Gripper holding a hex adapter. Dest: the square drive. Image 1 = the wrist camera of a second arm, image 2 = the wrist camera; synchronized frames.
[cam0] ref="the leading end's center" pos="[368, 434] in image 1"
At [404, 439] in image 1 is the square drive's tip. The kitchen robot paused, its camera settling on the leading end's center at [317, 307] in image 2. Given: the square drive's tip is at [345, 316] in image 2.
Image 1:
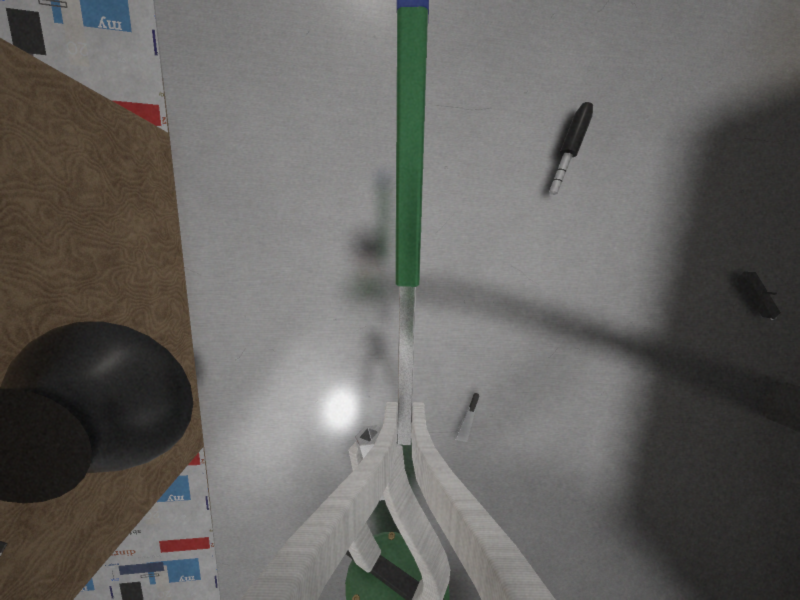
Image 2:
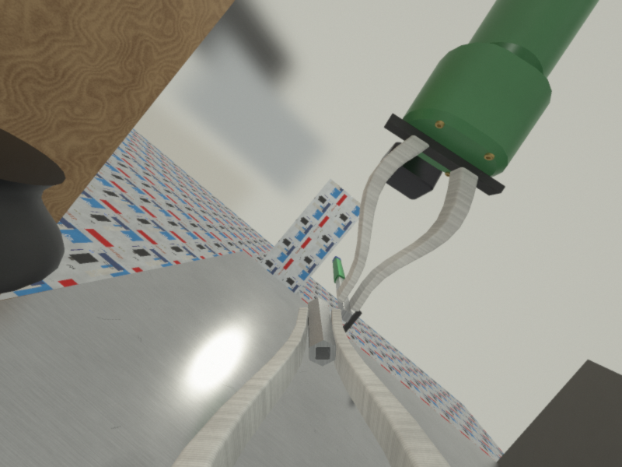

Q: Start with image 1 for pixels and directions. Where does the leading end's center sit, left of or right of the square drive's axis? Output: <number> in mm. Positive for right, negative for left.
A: -17.3

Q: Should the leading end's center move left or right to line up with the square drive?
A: Right
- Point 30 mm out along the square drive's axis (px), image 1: [403, 488]

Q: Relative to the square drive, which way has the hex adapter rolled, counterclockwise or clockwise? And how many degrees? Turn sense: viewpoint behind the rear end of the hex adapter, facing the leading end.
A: 28° counterclockwise
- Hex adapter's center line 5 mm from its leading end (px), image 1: [370, 442]
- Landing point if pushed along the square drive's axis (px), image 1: [368, 432]
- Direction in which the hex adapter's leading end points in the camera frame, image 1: [-0.16, -0.93, -0.34]
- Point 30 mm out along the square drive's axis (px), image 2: [349, 344]
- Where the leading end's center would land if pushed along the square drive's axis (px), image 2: [317, 306]

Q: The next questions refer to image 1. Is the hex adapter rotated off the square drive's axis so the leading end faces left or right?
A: Left

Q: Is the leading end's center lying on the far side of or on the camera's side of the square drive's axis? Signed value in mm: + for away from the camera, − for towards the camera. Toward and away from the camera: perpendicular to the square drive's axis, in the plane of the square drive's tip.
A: 5.9

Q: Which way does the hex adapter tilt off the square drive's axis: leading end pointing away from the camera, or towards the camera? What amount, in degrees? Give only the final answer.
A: 3° towards

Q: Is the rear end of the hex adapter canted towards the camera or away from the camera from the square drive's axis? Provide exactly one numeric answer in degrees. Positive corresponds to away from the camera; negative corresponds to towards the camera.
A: 3
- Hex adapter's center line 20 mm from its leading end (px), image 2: [320, 328]
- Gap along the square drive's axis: 1.3 mm
